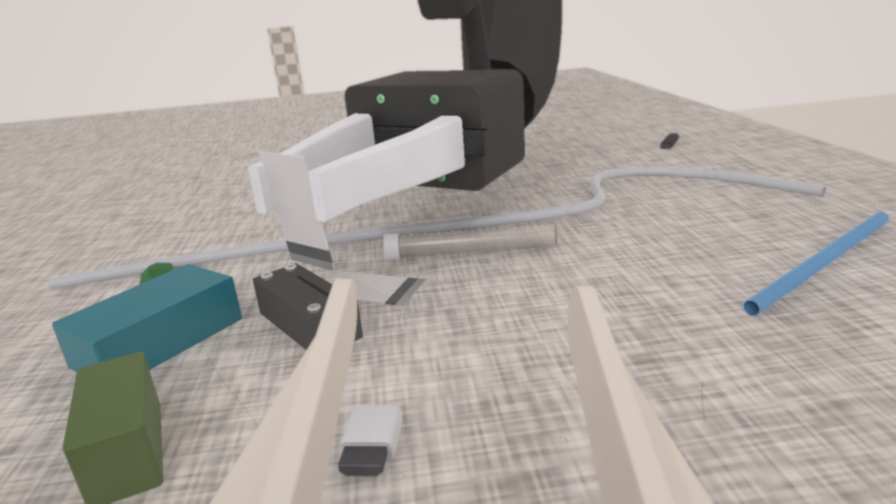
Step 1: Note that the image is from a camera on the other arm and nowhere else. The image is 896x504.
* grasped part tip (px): [312, 264]
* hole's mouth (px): [312, 285]
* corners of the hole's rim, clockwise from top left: [295, 276], [299, 275], [330, 294], [326, 296]
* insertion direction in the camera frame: [0.08, 0.92, 0.39]
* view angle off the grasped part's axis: 65°
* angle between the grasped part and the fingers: 96°
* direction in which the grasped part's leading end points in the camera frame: [0.16, 0.88, 0.45]
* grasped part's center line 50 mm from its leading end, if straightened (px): [293, 155]
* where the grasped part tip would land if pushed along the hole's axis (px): [316, 287]

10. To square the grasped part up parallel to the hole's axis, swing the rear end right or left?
right

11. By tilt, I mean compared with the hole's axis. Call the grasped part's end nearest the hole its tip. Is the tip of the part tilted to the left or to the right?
The tip is tilted to the right.

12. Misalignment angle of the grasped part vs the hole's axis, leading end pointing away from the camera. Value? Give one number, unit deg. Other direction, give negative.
3

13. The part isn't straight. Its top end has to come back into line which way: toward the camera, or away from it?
away

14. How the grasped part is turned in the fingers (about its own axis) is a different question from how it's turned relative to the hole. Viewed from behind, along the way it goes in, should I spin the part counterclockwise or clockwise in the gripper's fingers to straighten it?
counterclockwise

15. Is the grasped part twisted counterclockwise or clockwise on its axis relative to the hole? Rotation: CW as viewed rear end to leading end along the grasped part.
counterclockwise

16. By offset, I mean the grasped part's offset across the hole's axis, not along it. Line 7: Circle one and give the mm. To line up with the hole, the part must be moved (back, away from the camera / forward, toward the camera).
Back, away from the camera, 3 mm

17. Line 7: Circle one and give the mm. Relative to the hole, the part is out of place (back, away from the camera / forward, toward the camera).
Forward, toward the camera, 3 mm
